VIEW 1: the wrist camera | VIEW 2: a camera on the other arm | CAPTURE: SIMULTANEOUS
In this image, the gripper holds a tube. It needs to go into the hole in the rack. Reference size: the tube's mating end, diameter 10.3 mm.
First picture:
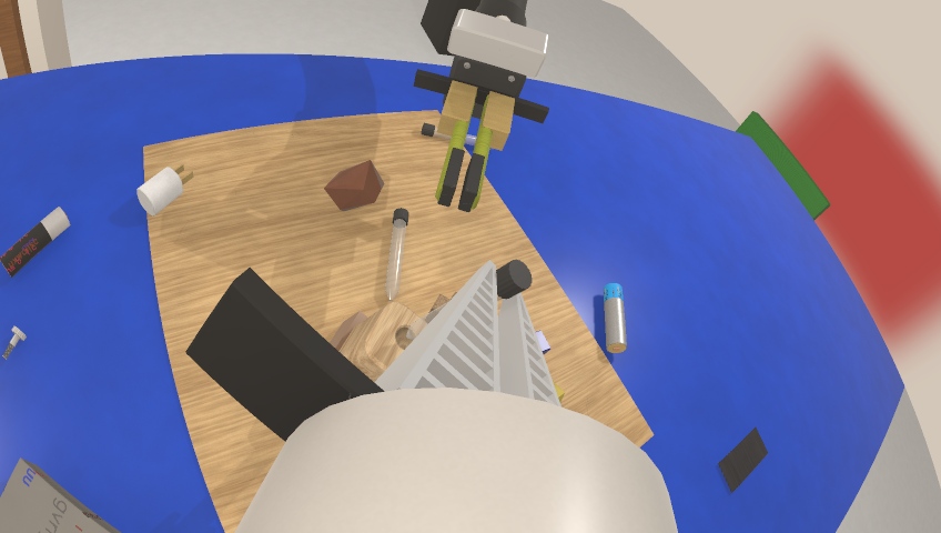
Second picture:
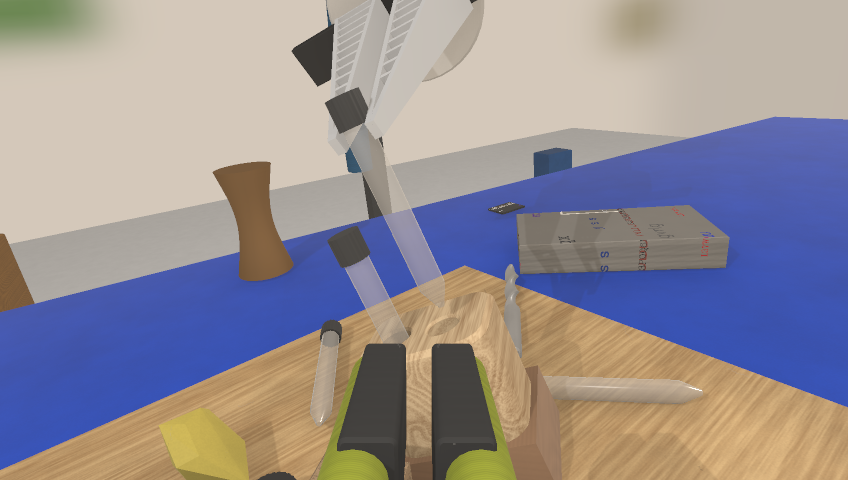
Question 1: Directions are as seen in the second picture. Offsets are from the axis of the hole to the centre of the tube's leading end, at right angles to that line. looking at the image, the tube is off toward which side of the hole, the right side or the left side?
the right side
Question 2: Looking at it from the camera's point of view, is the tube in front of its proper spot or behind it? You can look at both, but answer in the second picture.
behind
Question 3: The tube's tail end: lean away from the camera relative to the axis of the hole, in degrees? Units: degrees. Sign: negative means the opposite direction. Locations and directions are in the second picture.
-1.3
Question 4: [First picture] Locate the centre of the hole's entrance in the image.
(407, 338)
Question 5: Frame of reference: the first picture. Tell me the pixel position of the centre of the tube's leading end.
(408, 336)
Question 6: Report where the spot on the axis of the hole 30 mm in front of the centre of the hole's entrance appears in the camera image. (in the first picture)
(437, 322)
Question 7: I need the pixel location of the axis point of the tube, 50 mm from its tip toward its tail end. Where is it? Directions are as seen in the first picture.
(465, 305)
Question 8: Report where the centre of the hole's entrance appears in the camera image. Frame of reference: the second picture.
(442, 324)
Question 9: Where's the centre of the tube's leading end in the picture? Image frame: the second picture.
(441, 305)
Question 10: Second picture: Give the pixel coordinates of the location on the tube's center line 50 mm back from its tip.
(387, 190)
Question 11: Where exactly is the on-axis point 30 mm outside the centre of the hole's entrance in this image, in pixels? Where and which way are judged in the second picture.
(410, 258)
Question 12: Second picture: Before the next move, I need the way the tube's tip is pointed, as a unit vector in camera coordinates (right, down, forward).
[0.41, 0.87, 0.27]
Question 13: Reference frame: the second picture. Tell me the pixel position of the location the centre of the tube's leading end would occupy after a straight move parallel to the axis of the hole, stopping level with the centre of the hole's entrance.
(448, 320)
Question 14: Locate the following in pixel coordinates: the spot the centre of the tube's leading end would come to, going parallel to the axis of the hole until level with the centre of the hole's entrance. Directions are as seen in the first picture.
(402, 339)
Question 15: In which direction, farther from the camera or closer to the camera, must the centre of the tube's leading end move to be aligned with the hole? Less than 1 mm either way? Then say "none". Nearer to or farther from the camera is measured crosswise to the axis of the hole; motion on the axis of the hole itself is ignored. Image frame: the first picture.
Farther
